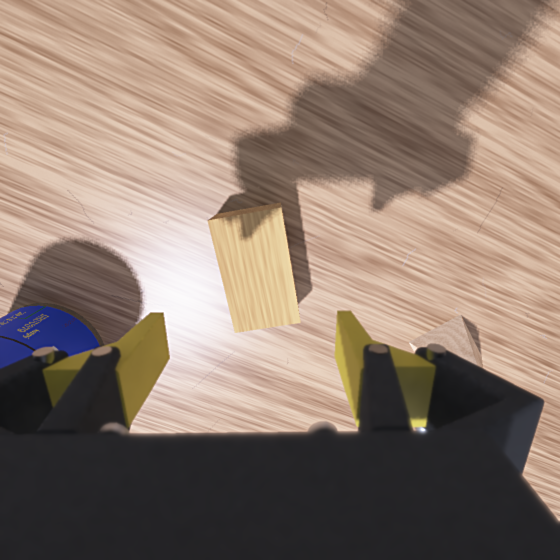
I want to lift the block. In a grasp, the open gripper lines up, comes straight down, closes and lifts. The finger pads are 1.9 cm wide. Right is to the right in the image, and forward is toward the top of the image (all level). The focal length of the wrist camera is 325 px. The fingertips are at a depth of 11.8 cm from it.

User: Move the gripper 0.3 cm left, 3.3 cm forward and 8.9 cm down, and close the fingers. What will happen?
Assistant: It's held firmly, and lifts cleanly.

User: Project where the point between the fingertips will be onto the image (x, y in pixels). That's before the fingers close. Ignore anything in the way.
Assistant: (255, 211)
